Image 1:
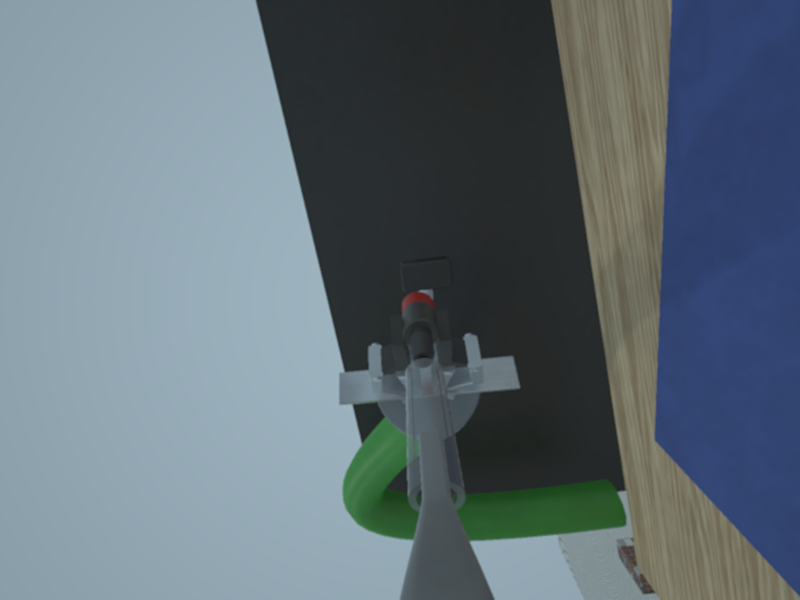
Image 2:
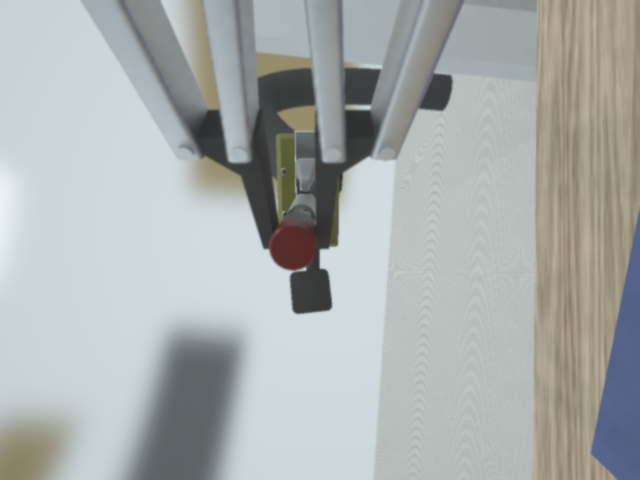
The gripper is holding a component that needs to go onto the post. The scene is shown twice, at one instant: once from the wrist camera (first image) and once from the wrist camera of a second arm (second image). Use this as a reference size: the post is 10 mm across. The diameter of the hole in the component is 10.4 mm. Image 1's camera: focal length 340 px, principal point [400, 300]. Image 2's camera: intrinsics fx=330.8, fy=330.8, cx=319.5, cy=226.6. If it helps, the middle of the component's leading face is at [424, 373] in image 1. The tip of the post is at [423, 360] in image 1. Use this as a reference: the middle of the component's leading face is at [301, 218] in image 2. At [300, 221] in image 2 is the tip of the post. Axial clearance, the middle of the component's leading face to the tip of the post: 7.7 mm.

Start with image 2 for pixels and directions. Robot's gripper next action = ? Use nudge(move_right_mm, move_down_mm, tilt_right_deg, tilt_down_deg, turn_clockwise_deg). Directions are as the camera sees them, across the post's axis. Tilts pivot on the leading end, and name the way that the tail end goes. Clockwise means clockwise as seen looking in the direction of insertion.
nudge(0.0, 0.0, 0, 0, 0)
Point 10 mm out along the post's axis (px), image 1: [424, 377]
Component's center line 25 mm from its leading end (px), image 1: [429, 425]
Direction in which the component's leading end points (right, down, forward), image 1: [0.00, -0.46, 0.89]
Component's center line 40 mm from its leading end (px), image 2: [304, 205]
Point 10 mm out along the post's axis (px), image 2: [301, 217]
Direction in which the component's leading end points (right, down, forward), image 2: [0.00, 0.22, -0.97]
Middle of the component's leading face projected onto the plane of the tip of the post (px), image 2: [300, 221]
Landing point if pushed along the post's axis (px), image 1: [423, 360]
